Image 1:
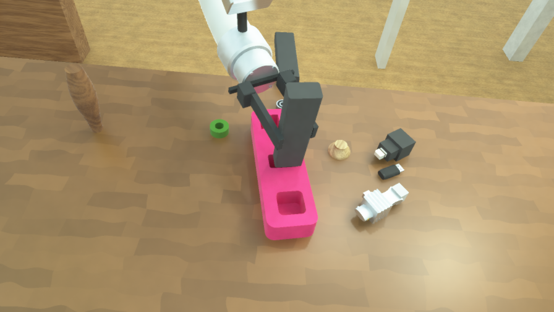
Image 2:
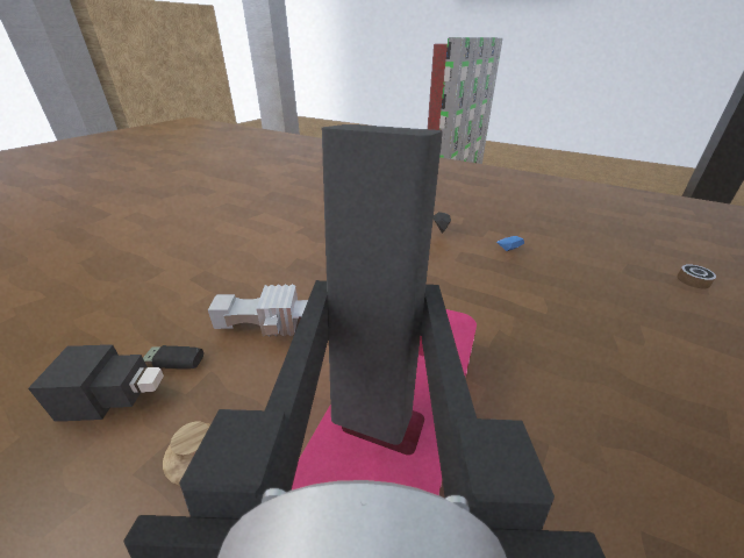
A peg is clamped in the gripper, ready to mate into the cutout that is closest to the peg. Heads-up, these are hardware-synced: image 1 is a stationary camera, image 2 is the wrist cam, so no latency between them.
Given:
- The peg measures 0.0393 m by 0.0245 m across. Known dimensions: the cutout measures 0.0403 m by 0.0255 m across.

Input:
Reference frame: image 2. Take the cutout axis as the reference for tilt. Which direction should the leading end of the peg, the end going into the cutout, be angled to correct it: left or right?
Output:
right
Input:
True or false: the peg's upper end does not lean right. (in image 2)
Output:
false
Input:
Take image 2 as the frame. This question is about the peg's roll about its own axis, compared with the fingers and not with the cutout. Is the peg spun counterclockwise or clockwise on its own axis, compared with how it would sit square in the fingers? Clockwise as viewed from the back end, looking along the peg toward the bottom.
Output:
Clockwise
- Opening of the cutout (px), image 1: (282, 160)
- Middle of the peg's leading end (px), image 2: (372, 416)
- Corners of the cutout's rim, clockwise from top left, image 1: (267, 154), (294, 153), (297, 166), (269, 168)
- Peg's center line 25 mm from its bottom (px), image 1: (289, 149)
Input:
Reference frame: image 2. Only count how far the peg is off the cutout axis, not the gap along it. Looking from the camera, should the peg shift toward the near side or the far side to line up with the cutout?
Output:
Near side
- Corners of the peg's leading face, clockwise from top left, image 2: (348, 389), (413, 410), (400, 446), (328, 421)
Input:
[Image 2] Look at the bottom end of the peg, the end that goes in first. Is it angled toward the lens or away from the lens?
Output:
toward
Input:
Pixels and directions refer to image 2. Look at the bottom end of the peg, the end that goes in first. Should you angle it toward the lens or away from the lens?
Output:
away
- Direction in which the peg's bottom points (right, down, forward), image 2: [-0.04, 0.89, 0.45]
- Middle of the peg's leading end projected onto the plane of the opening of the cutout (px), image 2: (372, 418)
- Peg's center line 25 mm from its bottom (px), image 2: (373, 380)
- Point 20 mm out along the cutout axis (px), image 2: (384, 398)
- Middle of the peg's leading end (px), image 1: (287, 159)
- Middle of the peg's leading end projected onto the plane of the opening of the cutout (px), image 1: (287, 160)
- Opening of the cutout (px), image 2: (383, 422)
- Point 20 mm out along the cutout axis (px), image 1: (283, 151)
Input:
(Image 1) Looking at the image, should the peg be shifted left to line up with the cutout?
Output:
Yes
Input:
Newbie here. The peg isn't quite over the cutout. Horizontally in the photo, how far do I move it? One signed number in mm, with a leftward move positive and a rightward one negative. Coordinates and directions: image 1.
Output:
+6.5 mm
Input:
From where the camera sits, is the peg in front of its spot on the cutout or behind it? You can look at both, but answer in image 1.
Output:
behind
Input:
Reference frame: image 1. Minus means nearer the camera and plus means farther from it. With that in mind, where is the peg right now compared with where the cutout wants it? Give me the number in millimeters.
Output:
+1.6 mm
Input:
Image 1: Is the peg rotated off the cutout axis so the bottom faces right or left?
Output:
Left
